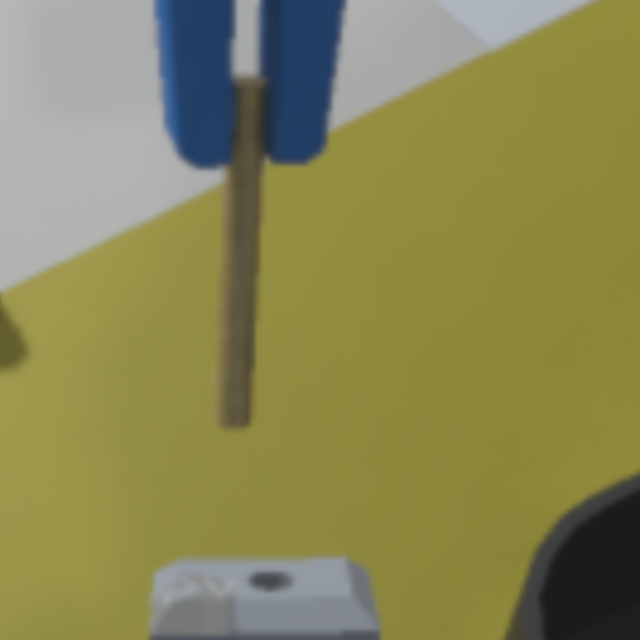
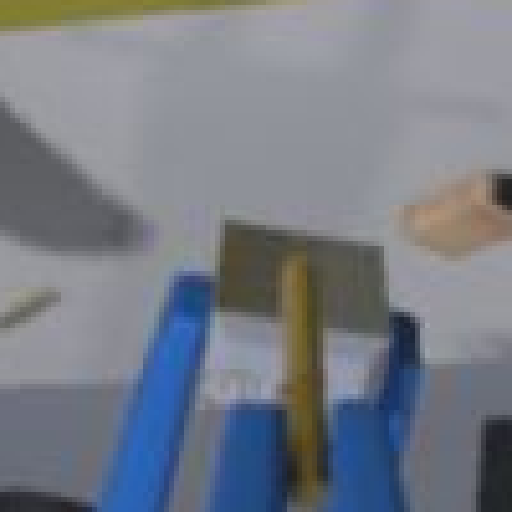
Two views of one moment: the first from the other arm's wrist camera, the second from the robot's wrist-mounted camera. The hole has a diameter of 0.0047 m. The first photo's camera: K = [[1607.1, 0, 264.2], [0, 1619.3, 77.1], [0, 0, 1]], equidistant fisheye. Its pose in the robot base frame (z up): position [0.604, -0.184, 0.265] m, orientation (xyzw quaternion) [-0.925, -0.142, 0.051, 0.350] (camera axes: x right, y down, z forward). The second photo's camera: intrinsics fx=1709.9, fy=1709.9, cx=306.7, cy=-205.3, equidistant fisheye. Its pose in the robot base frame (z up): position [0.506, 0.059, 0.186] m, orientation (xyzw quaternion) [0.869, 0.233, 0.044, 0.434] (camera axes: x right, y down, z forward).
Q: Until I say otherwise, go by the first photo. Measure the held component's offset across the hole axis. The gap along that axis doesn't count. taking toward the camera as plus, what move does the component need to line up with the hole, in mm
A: +20.4 mm

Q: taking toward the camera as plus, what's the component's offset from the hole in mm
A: -20.4 mm

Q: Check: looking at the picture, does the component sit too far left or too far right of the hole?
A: Too far left

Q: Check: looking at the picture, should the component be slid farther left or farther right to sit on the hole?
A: Farther right

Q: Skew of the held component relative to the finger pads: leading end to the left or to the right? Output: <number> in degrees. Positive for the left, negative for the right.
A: 1

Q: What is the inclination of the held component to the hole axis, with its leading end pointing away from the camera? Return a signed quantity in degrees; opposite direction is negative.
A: 8

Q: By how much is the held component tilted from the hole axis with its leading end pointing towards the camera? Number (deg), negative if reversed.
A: -8
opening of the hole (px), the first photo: (271, 580)
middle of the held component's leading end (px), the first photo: (232, 421)
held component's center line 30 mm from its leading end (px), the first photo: (244, 153)
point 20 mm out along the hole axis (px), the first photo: (269, 385)
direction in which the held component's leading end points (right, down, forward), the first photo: [-0.05, 0.97, 0.25]
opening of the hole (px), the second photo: (298, 390)
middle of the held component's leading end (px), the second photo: (299, 272)
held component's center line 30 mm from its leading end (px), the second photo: (306, 444)
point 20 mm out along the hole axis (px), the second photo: (298, 478)
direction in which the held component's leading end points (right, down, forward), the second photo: [-0.03, -0.31, 0.95]
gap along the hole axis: 9.7 mm
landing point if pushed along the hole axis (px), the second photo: (300, 237)
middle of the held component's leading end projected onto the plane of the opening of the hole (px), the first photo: (233, 504)

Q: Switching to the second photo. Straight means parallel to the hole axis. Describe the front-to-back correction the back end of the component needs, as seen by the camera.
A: Leaning toward the camera
